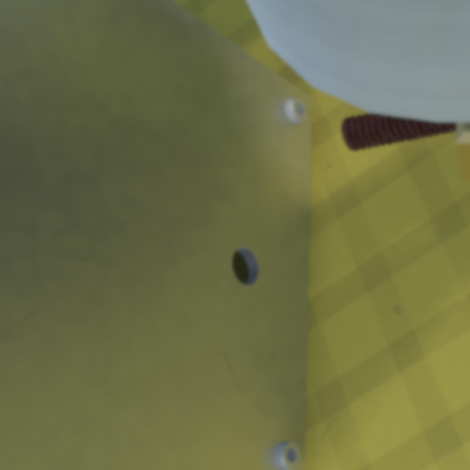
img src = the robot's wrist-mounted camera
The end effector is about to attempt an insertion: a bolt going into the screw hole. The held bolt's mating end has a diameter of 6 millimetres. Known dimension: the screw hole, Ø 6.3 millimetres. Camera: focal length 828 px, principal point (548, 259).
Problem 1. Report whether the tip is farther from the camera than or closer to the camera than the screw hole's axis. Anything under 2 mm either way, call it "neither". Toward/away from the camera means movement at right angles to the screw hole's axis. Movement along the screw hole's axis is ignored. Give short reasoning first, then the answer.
Tip at (349, 134), screw hole at (245, 266)
Gap along the axis ≈ 17.9 mm
Pushed straight in, it lands at (263, 157)
Its miss has a component of 47.5 px farther from the camera
Scale that way ≈ 3.76 px/mm
Offset = 47.5 / 3.76 = 12.6 mm
=> Farther

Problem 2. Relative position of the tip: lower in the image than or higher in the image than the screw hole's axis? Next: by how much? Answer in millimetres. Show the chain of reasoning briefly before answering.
Tip at (349, 134), screw hole at (245, 266)
Gap along the axis ≈ 17.9 mm
Pushed straight in, it lands at (263, 157)
Its miss has a component of 101.5 px up in the image
Scale that way ≈ 5.92 px/mm
Offset = 101.5 / 5.92 = 17.1 mm
=> 17.1 mm higher

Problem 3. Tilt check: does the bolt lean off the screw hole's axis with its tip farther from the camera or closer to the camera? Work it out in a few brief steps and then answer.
Tip at (349, 134)
10 mm back along its center line: (403, 124)
If it were straight, that would be at (400, 120)
The difference has a component of 1.6 px farther from the camera
At about 2.78 px/mm, that's 1.6 / 2.78 = 0.6 mm
Its back end leans asin(0.6 / 10) = 3° that way, so its tip points closer to the camera
=> Closer
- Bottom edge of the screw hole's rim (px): (250, 284)
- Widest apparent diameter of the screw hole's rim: 38 px
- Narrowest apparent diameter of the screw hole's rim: 25 px
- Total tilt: 5°
